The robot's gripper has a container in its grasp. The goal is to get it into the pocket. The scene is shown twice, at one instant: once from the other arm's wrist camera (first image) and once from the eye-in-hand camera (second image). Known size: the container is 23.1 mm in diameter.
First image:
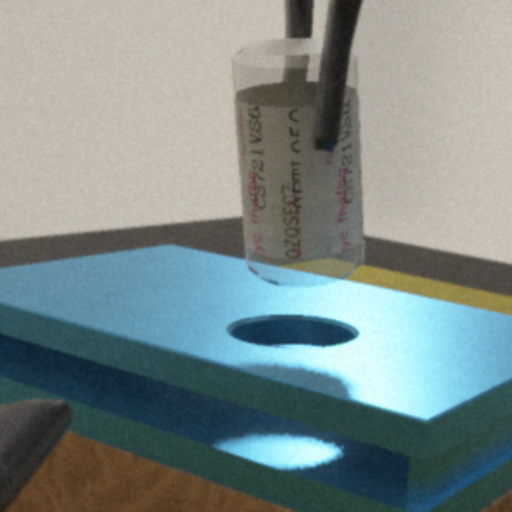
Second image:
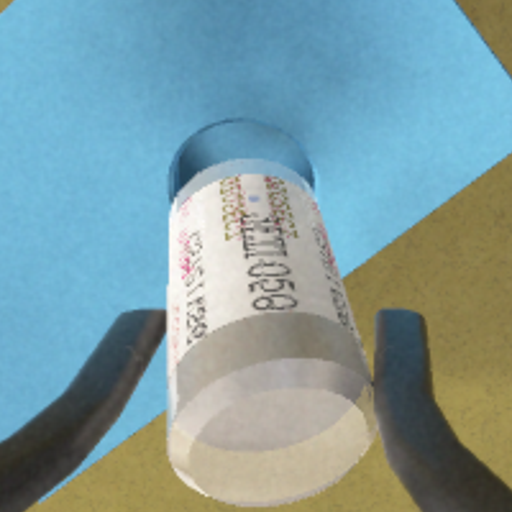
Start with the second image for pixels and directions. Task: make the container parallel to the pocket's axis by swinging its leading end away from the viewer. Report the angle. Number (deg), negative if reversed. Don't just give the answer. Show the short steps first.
Leading end at [245, 214]
30 mm back along its center line: [265, 352]
If it were straight, that would be at [224, 329]
The difference has a component of 20.1 px away from the viewer
At about 6.78 px/mm, that's 20.1 / 6.78 = 3.0 mm
Its tail end leans asin(3.0 / 30) = 6° that way, so its leading end points toward the viewer
Answer: 6
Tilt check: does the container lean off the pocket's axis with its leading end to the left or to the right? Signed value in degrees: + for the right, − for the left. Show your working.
Leading end at [245, 214]
30 mm back along its center line: [265, 352]
If it were straight, that would be at [224, 329]
The difference has a component of 45.2 px to the right
At about 8.35 px/mm, that's 45.2 / 8.35 = 5.4 mm
Its tail end leans asin(5.4 / 30) = 10° that way, so its leading end points to the left
Answer: -10
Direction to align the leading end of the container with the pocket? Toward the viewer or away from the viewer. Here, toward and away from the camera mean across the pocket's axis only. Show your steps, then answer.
The second image: leading end at [245, 214], pocket at [244, 189]
The first image: leading end at [306, 268], pocket at [293, 330]
Let g be the gap along the axis, d the offset away from the second image's camera, and s the offset to the right in the second image
s ≈ 0.8 mm
In the second image it looks 3.9 mm out along the axis: 0.43 g + 0.9 d - 0.01 s = 3.9
In the first image it looks 12.3 mm out along the axis: 0.97 g + 0.01 d - 0.26 s = 12.3
Solving: g = 12.9 mm, d = -1.8 mm
Answer: Away
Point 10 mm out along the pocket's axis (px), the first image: [296, 281]
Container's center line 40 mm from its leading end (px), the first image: [295, 69]
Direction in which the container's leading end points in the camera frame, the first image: [-0.01, 0.95, 0.33]
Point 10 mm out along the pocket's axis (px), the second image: [239, 215]
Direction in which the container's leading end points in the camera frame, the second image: [-0.25, -0.52, 0.82]
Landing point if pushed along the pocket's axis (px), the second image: [251, 181]
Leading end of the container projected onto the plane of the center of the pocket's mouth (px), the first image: [302, 331]
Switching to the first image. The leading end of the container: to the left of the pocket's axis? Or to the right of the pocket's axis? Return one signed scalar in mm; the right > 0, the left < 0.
1.8
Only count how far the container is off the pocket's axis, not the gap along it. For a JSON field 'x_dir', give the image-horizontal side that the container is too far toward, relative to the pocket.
right
